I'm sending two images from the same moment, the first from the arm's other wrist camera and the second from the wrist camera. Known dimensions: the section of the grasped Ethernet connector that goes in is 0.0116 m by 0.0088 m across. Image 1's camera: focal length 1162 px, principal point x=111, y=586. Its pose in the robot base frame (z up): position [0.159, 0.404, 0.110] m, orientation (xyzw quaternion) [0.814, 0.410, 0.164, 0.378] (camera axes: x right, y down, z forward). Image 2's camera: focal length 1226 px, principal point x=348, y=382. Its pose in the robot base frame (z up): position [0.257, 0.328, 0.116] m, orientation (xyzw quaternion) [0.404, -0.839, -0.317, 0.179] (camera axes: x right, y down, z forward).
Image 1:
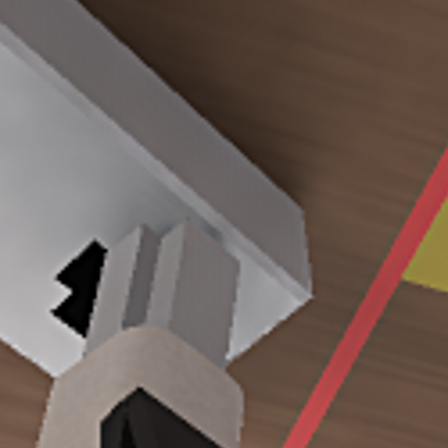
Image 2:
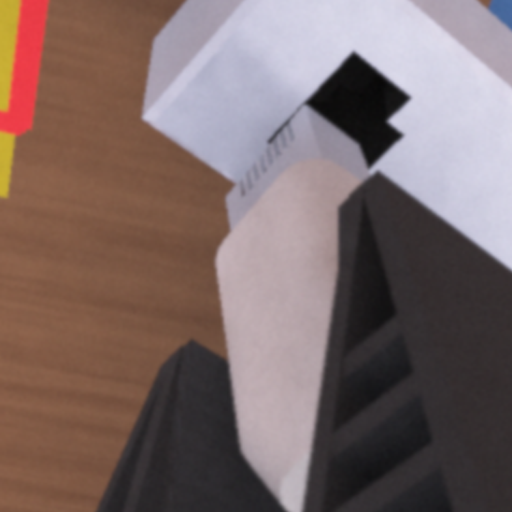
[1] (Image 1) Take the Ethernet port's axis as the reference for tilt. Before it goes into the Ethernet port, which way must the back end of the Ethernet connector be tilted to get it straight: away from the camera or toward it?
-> The back end must be tilted 8° toward the camera.
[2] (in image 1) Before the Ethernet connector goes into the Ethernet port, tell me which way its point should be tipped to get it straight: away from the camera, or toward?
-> Away
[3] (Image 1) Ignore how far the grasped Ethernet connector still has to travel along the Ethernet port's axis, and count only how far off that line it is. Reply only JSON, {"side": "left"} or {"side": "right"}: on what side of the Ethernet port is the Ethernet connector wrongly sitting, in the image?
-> {"side": "right"}
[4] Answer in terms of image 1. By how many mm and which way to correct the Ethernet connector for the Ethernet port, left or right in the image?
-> 4.5 mm left
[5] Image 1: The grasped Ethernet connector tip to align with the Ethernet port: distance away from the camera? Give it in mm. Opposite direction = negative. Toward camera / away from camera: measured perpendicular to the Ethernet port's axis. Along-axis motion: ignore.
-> 4.1
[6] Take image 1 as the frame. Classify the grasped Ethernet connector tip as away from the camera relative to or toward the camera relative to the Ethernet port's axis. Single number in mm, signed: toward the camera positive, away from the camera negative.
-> 4.1
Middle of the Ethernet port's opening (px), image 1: x=120, y=295
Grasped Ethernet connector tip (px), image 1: x=169, y=272
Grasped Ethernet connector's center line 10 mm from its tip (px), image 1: x=155, y=350
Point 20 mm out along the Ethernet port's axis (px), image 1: x=111, y=434
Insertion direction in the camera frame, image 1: [0.04, -0.75, 0.66]
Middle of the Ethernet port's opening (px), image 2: x=338, y=119
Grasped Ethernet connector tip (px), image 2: x=291, y=170
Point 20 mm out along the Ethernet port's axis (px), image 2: x=347, y=248
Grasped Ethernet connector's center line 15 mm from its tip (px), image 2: x=312, y=246
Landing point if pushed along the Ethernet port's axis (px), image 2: x=291, y=158
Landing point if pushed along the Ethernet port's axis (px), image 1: x=170, y=260
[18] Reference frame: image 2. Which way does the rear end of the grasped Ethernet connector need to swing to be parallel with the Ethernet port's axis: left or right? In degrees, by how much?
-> 6° left
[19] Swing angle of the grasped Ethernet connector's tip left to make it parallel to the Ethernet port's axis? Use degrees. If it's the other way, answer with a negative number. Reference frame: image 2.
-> -6
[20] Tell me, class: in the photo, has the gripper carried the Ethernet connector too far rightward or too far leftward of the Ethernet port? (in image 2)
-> It has carried it too far leftward.
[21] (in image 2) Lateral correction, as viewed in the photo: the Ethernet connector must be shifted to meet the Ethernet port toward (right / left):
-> Right
